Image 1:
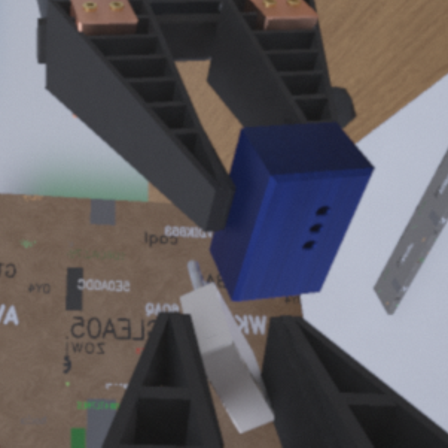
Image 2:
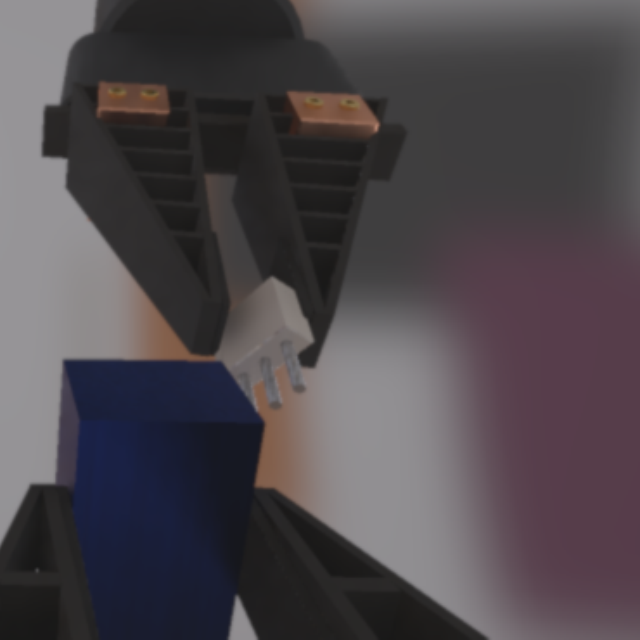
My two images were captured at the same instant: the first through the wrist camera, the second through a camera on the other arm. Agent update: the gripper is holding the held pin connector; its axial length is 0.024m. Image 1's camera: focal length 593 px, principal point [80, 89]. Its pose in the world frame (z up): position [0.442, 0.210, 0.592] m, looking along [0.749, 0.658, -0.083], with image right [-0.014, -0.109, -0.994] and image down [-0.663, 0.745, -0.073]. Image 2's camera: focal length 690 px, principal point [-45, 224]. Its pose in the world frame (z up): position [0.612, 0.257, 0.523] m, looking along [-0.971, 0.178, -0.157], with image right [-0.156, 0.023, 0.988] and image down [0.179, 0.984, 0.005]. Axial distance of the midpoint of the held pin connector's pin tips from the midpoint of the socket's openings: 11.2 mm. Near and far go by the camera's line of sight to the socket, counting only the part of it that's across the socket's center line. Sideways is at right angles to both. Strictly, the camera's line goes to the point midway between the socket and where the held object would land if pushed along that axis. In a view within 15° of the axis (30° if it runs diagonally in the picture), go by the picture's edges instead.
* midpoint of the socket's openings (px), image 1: [316, 228]
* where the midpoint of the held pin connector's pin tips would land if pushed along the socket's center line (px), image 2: [307, 447]
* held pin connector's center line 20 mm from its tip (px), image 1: [230, 368]
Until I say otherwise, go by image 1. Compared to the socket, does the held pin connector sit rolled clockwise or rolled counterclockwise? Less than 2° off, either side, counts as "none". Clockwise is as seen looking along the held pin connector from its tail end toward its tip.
counterclockwise
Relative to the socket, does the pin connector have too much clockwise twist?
No.
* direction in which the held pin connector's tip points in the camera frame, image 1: [0.00, -0.31, 0.95]
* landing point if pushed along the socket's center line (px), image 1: [186, 239]
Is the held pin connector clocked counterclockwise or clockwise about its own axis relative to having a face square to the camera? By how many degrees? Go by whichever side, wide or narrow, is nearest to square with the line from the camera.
counterclockwise, 11°
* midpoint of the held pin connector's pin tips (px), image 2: [275, 405]
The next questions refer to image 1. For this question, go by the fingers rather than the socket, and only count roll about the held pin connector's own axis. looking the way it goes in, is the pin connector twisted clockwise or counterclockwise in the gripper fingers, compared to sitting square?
counterclockwise
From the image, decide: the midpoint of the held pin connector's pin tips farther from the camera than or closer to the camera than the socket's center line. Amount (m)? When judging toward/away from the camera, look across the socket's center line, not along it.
closer, 0.0149 m
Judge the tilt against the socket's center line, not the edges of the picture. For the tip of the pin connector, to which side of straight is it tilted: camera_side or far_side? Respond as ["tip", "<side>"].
["tip", "far_side"]
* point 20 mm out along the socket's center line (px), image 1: [370, 312]
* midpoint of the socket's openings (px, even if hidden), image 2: [114, 447]
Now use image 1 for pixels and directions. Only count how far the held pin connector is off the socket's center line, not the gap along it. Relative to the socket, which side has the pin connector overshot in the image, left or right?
Left
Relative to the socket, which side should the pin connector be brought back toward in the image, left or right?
Right
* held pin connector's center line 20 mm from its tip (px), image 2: [255, 324]
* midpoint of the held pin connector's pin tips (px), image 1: [204, 285]
